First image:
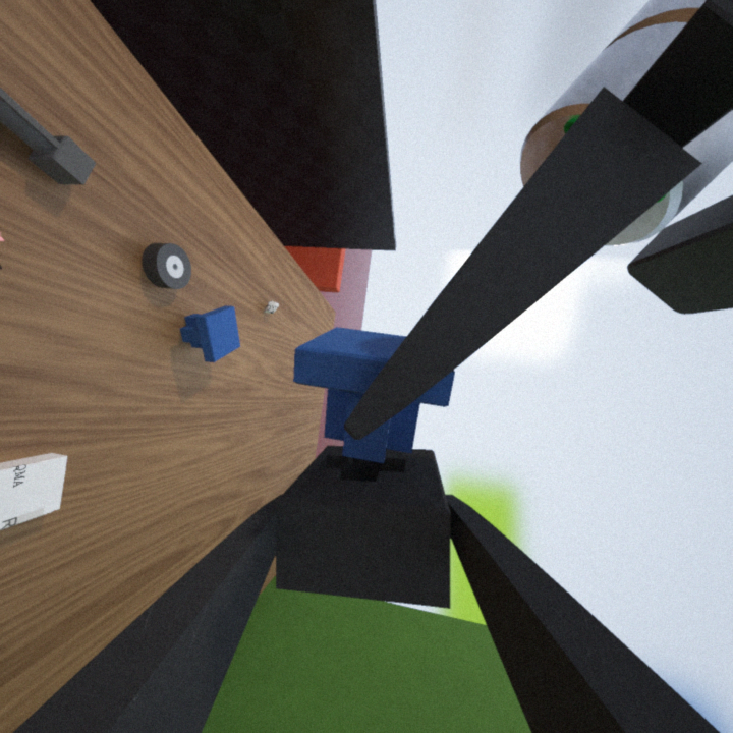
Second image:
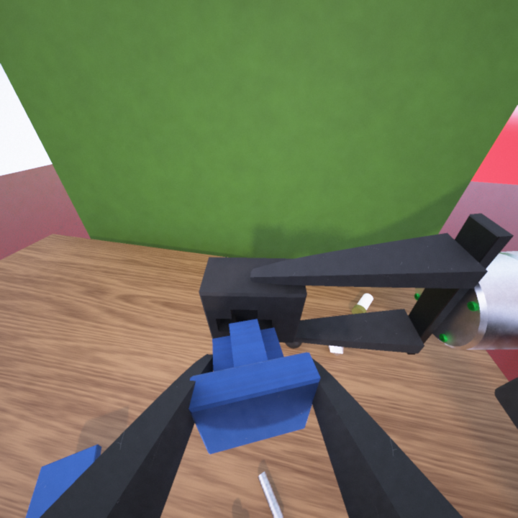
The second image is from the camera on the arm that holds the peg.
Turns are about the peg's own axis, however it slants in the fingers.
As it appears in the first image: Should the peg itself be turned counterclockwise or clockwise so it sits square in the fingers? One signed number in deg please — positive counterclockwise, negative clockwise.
-1
